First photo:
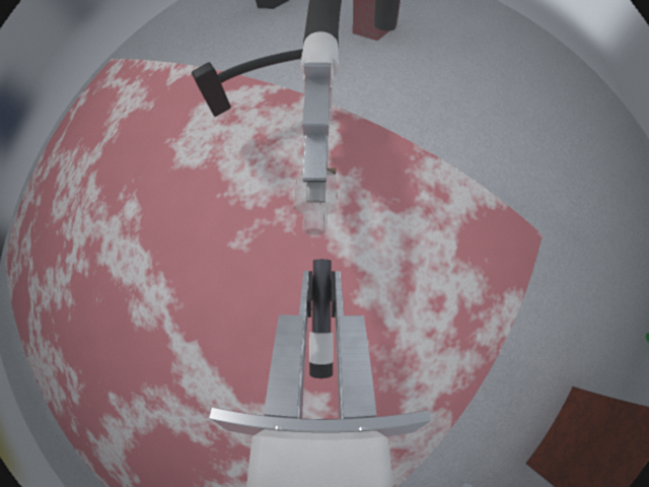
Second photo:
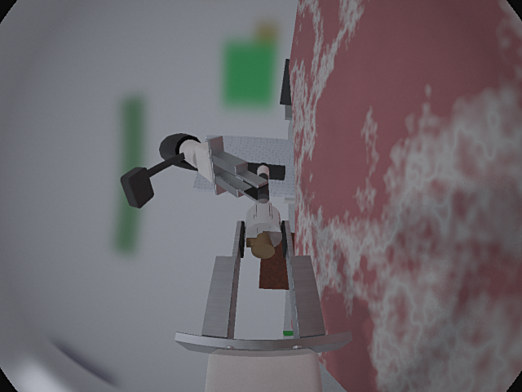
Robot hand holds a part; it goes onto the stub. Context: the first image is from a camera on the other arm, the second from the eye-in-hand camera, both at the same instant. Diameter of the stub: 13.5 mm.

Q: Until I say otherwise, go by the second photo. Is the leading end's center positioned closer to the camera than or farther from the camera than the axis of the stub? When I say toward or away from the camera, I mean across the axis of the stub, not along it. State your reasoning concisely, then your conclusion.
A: The second photo: leading end at x=262, y=205, stub at x=263, y=198
The first photo: leading end at x=314, y=232, stub at x=322, y=260
Let g be the gap along the axis, d the offset away from the second photo's camera, and s the offset to the right in the second photo
s ≈ -0.6 mm
In the second photo it looks 7.2 mm out along the axis: 0.56 g + 0.83 d = 7.2
In the first photo it looks 21.0 mm out along the axis: 0.98 g - 0.17 s = 21.0
Solving: g = 21.3 mm, d = -5.7 mm
Final answer: closer
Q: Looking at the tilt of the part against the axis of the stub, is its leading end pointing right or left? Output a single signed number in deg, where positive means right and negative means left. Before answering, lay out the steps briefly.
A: Leading end at x=262, y=205
50 mm back along its center line: x=263, y=241
If it were straight, that would be at x=263, y=241
The difference has a component of 0.0 px left
At about 1.22 px/mm, that's 0.0 / 1.22 = 0.0 mm
Its back end leans asin(0.0 / 50) = 0° that way
Final answer: 0
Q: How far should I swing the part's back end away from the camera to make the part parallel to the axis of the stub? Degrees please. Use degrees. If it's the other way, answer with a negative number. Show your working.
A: If it were straight, the part would be seen about 36° from end-on
It's seen about 36° from end-on
Its back end leans 36 - 36 = 0°
Final answer: 0
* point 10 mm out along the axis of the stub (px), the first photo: x=322, y=247
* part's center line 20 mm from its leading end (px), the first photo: x=315, y=207
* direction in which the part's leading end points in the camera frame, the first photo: [-0.01, 0.97, -0.24]
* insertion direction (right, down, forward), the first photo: [-0.01, 0.97, -0.24]
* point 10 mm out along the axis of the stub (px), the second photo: x=263, y=204
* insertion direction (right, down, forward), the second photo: [0.00, -0.55, 0.84]
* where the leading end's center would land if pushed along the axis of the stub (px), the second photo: x=262, y=194
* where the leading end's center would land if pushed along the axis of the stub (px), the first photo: x=314, y=260
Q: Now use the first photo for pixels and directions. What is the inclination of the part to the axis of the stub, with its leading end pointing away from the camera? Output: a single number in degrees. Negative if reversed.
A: 0
